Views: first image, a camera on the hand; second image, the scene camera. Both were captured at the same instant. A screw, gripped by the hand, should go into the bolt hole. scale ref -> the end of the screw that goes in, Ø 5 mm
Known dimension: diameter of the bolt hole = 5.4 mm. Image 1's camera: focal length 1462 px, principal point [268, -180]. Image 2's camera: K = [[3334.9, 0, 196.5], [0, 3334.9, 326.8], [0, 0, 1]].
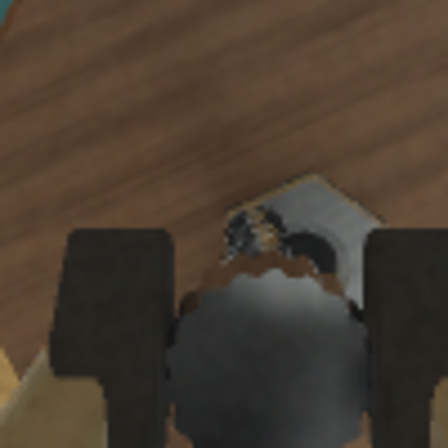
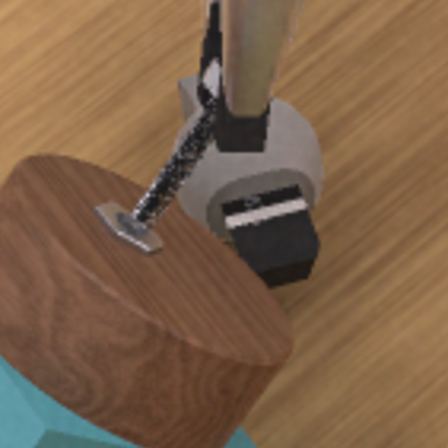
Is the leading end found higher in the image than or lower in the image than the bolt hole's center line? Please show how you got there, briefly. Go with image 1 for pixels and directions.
Leading end at [256, 235], bolt hole at [304, 269]
Gap along the axis ≈ 0.2 mm
Pushed straight in, it lands at [256, 234]
Its miss has a component of 34.4 px toward the top of the picture
Scale that way ≈ 12.78 px/mm
Offset = 34.4 / 12.78 = 2.7 mm
Answer: higher

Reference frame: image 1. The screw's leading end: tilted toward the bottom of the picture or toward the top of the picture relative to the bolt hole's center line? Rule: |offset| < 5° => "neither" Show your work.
Leading end at [256, 235]
30 mm back along its center line: [268, 356]
If it were straight, that would be at [252, 355]
The difference has a component of 0.6 px toward the bottom of the picture
At about 17.32 px/mm, that's 0.6 / 17.32 = 0.0 mm
Its tail end leans asin(0.0 / 30) = 0° that way
Answer: neither
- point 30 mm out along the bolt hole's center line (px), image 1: [316, 401]
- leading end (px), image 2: [141, 220]
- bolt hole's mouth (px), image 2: [131, 224]
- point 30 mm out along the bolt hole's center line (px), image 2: [221, 93]
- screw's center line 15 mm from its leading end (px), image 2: [186, 157]
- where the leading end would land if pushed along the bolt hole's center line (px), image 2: [140, 221]
